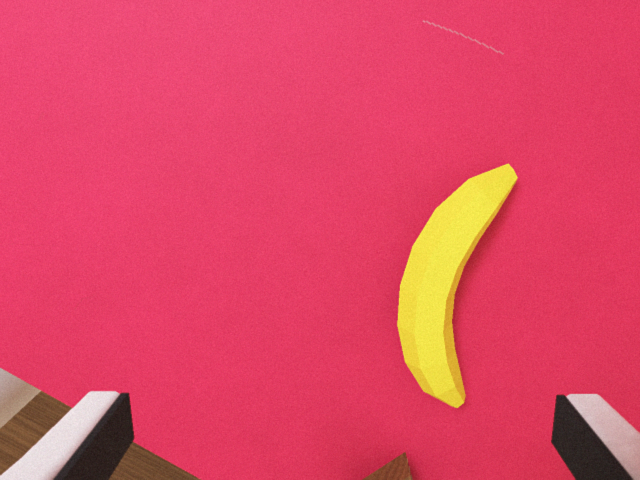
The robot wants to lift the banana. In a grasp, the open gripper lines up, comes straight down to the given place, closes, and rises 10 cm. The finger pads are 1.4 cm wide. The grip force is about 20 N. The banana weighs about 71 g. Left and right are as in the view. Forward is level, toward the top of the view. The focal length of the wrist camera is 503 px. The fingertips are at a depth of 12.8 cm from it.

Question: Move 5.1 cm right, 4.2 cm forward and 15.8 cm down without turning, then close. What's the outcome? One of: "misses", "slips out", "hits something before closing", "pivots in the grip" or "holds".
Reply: slips out
